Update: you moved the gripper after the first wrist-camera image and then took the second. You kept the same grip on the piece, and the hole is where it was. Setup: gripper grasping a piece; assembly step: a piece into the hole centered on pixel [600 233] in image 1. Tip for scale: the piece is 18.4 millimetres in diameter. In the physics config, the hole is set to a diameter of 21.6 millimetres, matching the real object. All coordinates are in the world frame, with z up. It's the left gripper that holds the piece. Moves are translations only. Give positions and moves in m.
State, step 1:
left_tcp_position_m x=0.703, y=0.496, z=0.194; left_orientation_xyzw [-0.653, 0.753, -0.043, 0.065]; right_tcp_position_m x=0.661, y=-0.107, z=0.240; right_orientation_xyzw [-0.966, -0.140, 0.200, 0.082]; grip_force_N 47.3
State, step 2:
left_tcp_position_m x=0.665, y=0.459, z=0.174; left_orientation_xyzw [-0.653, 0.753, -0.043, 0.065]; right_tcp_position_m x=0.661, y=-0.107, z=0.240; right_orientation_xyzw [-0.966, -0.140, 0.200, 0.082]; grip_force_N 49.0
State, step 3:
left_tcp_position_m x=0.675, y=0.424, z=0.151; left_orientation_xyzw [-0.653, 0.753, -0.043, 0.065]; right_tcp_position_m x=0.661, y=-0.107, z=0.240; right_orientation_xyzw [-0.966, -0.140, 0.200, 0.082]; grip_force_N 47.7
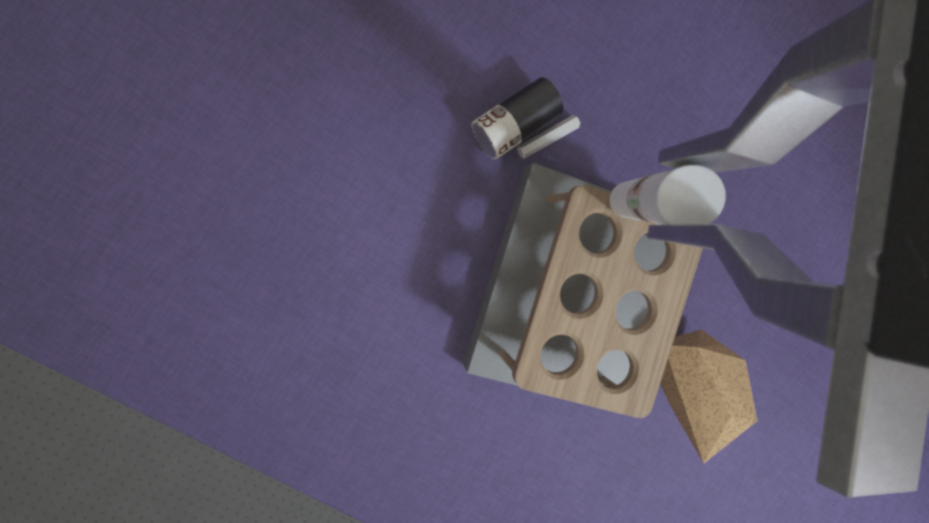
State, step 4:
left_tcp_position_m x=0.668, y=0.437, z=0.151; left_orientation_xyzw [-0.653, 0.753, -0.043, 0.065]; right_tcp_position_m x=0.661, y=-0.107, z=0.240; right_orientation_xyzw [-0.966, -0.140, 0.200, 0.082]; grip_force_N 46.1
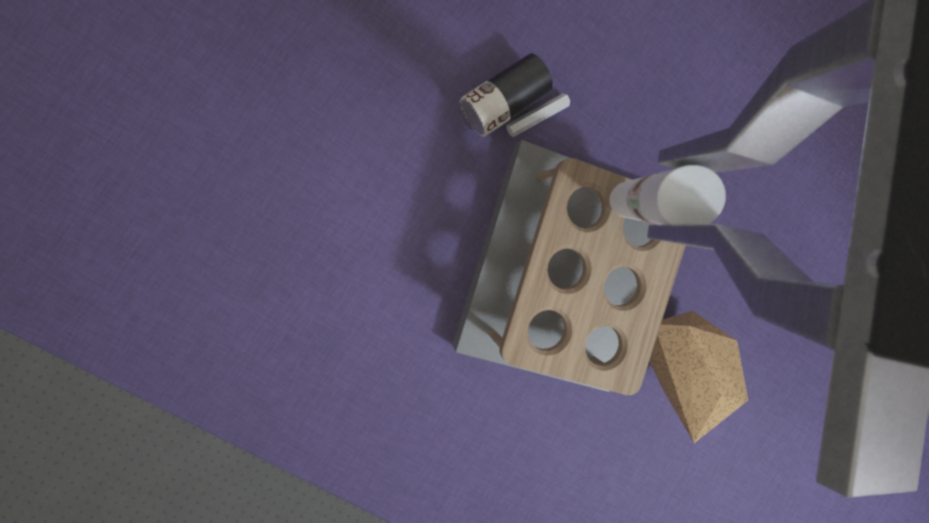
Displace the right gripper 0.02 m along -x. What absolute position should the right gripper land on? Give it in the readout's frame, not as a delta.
x=0.641, y=-0.107, z=0.240
